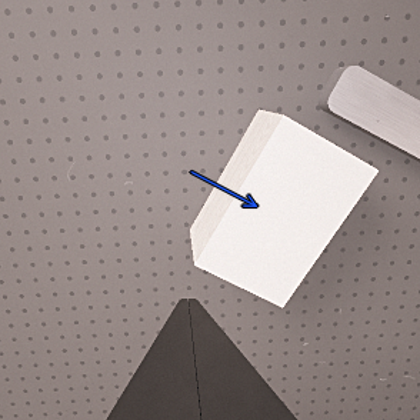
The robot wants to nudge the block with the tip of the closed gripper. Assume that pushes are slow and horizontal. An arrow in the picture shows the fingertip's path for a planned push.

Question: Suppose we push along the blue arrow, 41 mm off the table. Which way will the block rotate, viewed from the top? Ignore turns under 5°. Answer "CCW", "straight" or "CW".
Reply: straight
